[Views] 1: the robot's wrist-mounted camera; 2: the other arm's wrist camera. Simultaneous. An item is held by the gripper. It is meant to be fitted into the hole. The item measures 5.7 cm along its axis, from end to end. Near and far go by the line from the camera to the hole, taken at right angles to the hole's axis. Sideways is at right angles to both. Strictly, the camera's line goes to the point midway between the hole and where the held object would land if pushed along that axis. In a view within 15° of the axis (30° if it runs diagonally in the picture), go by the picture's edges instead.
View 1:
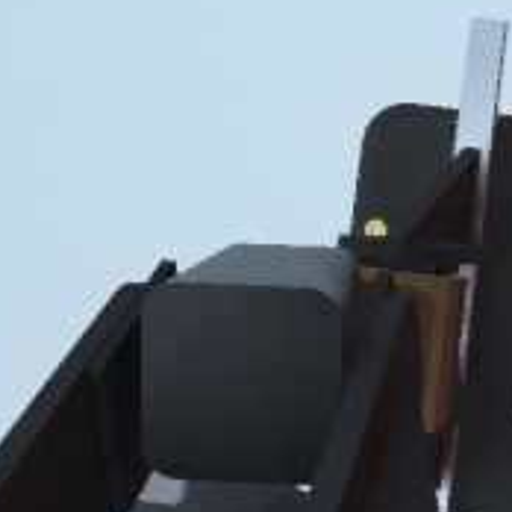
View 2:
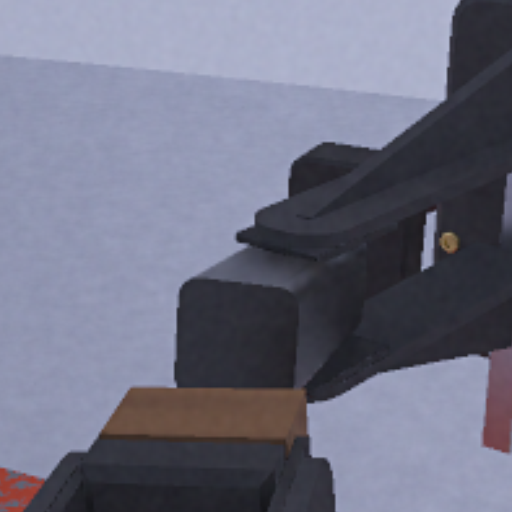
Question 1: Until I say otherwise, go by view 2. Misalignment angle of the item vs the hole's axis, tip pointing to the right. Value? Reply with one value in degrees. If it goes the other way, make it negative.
-7.3
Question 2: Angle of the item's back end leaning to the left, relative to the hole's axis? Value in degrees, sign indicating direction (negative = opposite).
-7.3
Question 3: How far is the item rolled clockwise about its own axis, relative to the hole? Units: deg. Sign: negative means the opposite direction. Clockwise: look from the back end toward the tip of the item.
-5.6
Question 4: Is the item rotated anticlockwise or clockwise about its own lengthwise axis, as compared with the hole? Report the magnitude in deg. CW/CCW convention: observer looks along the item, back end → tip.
anticlockwise, 5.6°
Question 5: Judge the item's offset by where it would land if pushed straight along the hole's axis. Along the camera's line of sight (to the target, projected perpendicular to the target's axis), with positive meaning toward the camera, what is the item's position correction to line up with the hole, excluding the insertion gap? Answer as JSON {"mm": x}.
{"mm": -2.3}
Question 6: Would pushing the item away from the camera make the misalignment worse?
No
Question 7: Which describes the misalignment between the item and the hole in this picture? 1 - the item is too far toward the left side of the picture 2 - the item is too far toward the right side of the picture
1
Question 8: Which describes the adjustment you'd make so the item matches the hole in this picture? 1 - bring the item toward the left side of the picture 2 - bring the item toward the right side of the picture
2
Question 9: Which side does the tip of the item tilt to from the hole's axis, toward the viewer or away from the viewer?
toward
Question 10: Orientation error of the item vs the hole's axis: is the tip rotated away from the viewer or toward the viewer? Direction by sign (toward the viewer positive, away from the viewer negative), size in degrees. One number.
6.7
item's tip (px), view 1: (286,317)
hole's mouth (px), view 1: (364,346)
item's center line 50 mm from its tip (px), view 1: (247,373)
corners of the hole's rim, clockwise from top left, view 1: (308,272), (437,290), (421,420), (293,400)
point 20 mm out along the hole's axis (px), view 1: (338,354)
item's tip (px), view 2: (235,343)
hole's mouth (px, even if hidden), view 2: (224,468)
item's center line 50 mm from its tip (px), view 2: (308,285)
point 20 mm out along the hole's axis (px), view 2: (253,405)
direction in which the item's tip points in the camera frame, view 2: [-0.07, 0.15, -0.99]
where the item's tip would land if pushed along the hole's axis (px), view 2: (186,432)
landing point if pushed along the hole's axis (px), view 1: (334,310)
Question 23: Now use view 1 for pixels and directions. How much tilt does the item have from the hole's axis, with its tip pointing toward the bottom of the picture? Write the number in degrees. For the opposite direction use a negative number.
-4.1
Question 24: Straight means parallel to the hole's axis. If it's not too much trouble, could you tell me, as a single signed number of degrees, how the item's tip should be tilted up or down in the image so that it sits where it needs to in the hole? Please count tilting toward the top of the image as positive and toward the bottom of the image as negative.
-4.1°
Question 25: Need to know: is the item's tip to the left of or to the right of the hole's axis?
left
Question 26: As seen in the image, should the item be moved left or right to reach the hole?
Right
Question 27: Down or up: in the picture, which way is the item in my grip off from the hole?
up
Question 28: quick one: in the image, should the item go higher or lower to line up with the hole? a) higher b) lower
b
